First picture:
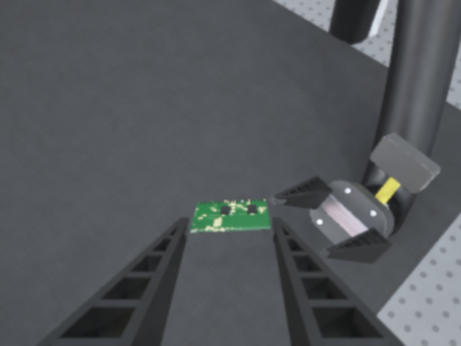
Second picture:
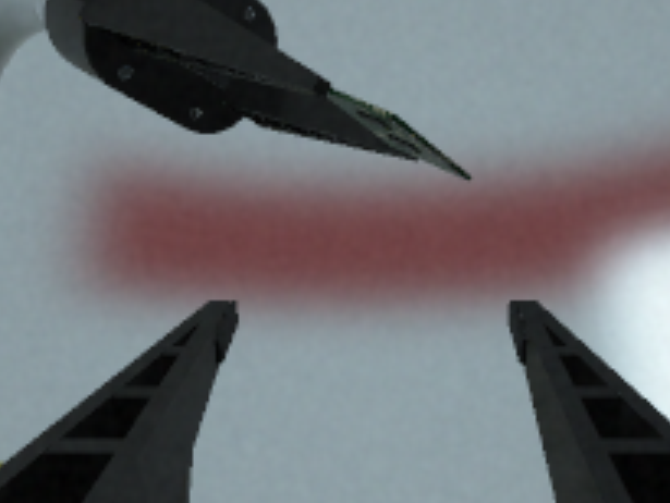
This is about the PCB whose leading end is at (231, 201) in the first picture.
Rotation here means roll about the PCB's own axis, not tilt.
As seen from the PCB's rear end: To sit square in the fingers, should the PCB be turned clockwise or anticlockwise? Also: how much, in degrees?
Clockwise, 3 degrees
